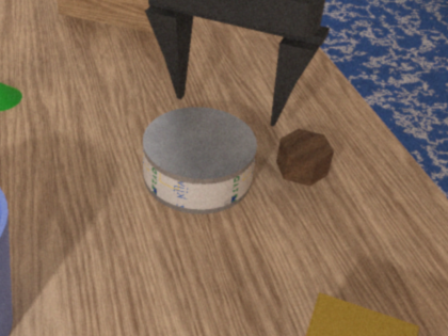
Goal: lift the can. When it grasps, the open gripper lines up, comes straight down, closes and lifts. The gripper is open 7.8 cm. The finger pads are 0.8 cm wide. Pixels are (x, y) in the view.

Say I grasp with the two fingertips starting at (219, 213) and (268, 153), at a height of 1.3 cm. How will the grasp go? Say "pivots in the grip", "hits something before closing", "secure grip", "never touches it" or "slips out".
slips out
